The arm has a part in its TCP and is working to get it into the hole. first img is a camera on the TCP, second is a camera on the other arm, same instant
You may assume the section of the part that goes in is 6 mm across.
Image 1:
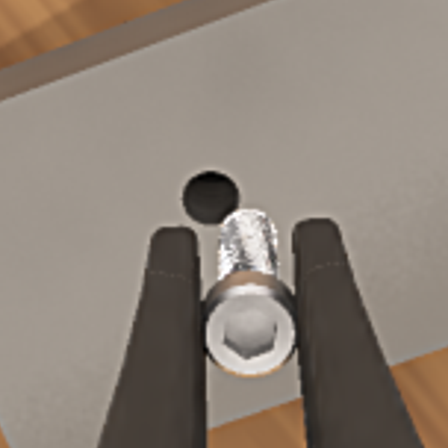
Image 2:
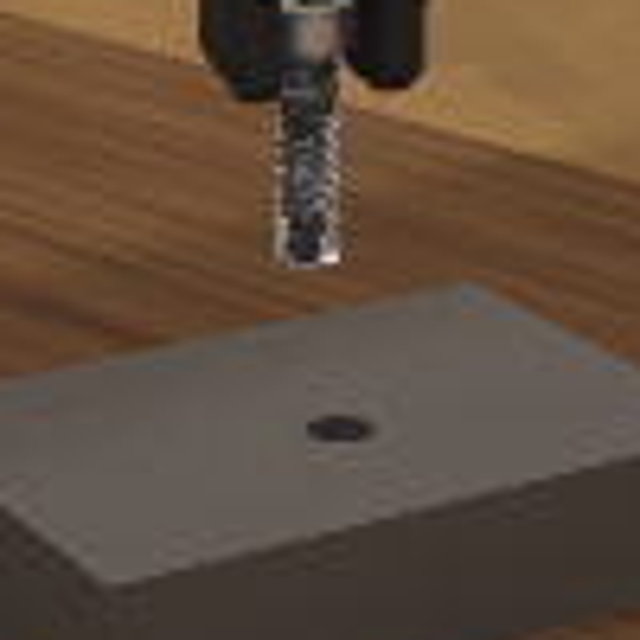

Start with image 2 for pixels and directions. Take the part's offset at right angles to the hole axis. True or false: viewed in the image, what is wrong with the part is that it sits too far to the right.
False
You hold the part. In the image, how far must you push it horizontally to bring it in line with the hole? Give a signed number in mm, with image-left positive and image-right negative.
-3.5 mm
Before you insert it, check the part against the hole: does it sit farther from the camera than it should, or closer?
Closer
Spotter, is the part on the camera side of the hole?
Yes
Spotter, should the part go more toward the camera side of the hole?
No
